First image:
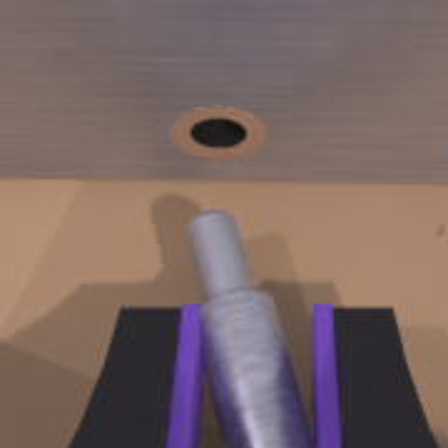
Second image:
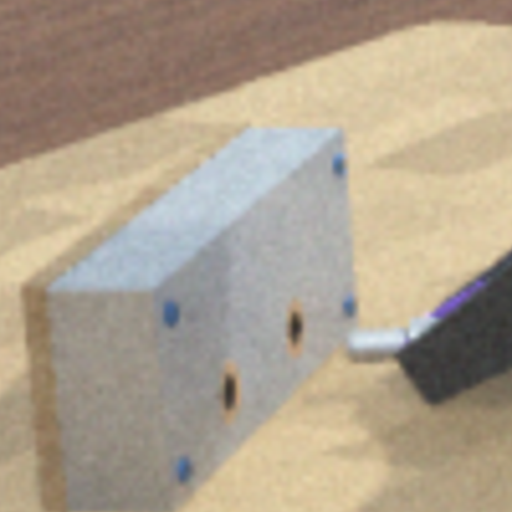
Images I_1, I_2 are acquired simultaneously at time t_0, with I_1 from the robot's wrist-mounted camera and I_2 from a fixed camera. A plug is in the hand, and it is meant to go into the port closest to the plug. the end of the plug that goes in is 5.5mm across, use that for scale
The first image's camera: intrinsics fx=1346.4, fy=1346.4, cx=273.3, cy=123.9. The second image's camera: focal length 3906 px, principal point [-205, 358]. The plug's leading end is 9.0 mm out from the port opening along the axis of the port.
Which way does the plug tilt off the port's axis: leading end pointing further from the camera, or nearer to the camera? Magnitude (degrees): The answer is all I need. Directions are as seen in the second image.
13.6° nearer
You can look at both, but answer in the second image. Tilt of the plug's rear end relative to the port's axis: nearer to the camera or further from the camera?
Further
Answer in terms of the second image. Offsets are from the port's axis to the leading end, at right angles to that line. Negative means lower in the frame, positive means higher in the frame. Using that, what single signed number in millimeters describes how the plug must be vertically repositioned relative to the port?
+3.1 mm
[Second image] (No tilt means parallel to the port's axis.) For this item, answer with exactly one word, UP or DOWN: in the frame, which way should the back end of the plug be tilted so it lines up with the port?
DOWN
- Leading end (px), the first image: [209, 219]
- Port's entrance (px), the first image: [218, 133]
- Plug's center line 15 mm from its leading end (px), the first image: [242, 345]
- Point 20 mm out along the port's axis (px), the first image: [214, 301]
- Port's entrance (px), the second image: [295, 328]
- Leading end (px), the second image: [346, 348]
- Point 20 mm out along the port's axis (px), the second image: [409, 330]
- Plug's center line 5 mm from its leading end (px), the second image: [375, 346]
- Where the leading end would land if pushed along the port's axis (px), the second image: [295, 347]
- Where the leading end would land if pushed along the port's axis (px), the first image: [211, 147]
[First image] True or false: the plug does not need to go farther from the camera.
True
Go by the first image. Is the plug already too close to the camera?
No
